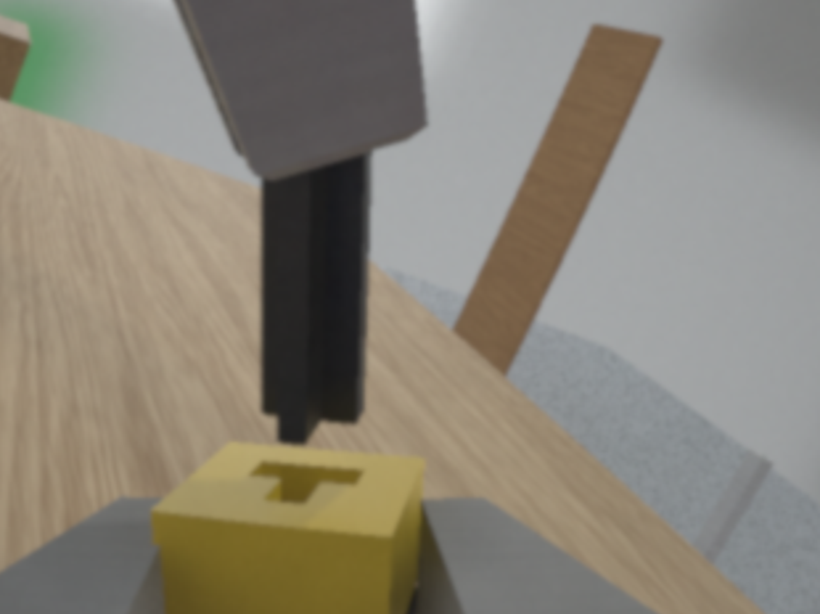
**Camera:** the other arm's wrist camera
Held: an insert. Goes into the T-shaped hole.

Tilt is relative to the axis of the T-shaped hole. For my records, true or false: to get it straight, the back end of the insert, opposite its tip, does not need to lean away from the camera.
False
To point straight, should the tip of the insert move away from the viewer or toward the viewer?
toward
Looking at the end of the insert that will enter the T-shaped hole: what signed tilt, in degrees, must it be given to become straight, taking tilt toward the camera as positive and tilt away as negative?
6°
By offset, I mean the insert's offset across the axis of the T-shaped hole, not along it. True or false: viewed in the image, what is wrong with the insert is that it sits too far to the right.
True
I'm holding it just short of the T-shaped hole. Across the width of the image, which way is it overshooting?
To the right.
